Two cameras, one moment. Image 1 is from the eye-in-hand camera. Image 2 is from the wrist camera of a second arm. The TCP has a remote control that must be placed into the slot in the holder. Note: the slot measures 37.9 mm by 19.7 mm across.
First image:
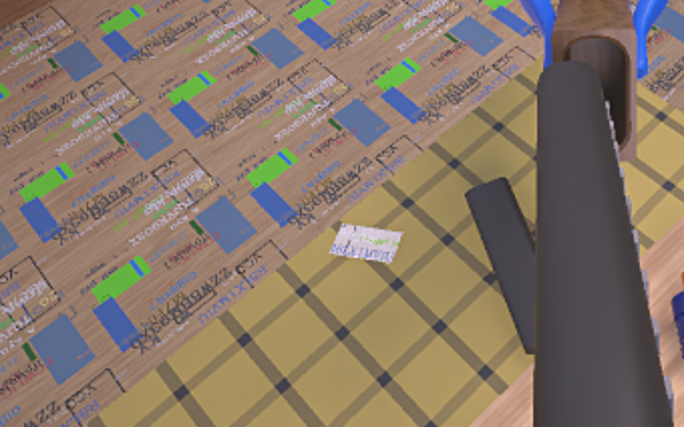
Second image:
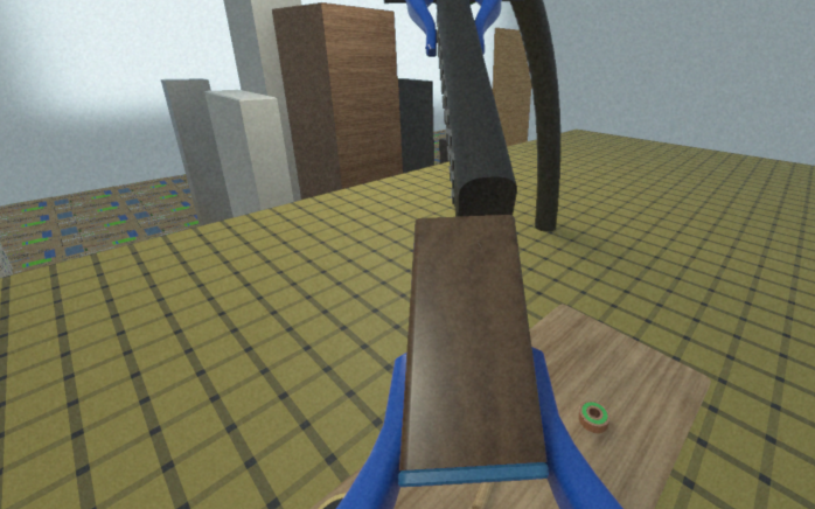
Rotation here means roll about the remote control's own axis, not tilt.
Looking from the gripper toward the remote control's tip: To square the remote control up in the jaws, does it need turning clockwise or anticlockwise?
clockwise

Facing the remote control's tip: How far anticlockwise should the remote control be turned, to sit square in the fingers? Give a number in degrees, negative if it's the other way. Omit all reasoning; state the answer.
3

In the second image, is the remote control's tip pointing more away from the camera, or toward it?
toward

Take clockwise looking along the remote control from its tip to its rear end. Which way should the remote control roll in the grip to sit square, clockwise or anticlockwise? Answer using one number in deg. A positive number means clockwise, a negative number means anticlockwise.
-3
